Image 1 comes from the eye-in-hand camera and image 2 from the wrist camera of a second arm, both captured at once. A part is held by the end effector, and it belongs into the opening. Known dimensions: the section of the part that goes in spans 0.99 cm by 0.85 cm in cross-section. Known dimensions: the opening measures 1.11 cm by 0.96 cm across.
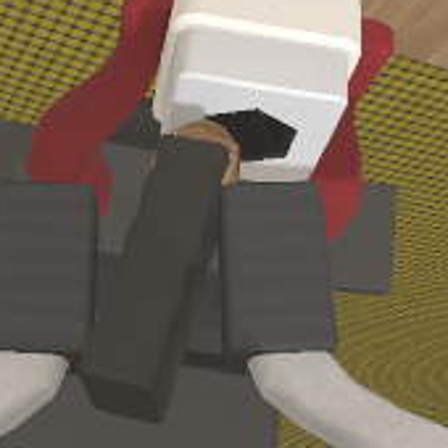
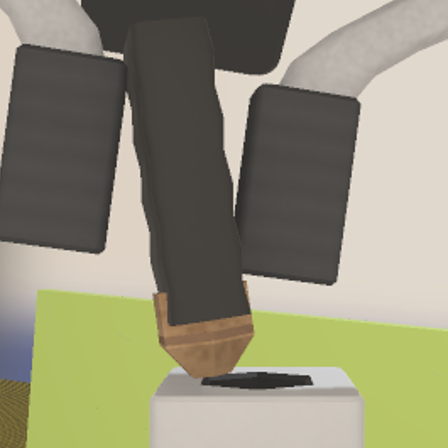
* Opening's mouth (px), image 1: (246, 137)
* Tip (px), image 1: (208, 129)
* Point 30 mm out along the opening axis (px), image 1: (219, 388)
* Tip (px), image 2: (211, 374)
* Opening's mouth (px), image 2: (257, 380)
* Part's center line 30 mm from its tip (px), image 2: (167, 67)
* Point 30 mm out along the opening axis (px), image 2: (257, 66)
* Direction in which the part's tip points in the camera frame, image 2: [0.14, 0.99, 0.02]
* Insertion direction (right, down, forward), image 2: [0.00, 1.00, 0.03]
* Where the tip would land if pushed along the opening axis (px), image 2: (211, 378)
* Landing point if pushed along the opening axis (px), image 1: (209, 126)

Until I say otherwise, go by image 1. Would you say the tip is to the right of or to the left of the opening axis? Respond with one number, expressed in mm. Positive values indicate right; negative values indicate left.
-4

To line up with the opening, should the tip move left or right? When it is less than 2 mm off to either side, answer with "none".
Right

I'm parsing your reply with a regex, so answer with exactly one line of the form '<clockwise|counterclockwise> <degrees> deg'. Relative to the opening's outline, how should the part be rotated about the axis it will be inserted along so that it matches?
clockwise 12.7 deg

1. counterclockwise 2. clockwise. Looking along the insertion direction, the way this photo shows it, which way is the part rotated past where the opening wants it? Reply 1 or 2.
1

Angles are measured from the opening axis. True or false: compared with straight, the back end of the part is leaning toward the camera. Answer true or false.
true

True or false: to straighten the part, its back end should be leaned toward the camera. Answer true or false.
false

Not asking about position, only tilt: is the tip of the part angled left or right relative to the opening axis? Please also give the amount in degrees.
Right, 8.0°

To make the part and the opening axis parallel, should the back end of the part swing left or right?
Right

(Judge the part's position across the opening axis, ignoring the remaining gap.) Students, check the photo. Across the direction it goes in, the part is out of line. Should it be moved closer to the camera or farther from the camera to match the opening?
Farther
